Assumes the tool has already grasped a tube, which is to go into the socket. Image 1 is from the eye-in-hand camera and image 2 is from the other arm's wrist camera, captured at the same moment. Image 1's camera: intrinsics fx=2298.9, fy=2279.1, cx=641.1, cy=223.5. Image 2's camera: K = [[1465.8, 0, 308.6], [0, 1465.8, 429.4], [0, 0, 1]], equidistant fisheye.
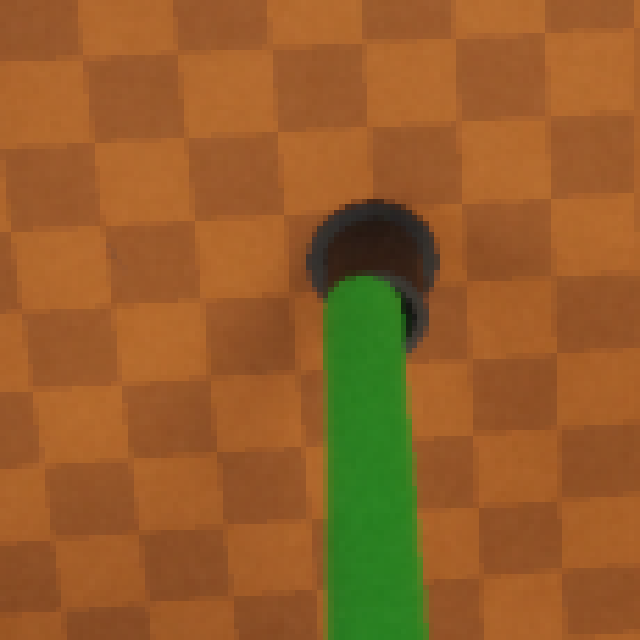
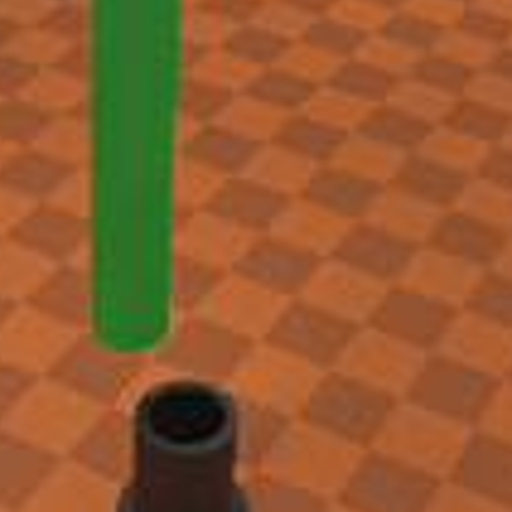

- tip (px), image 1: (362, 311)
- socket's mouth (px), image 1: (376, 319)
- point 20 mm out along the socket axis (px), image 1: (381, 400)
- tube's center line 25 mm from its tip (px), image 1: (367, 420)
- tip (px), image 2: (130, 326)
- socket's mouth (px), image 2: (186, 415)
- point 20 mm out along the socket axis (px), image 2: (192, 277)
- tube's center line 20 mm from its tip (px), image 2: (132, 174)
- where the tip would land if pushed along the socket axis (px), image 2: (129, 401)
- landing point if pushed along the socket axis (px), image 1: (360, 268)
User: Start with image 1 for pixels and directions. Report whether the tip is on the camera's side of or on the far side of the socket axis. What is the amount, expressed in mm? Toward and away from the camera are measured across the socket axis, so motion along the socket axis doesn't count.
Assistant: 7 mm to the camera's side
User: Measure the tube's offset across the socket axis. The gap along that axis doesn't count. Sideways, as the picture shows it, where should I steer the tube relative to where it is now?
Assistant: Further right
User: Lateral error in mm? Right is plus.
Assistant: -2 mm
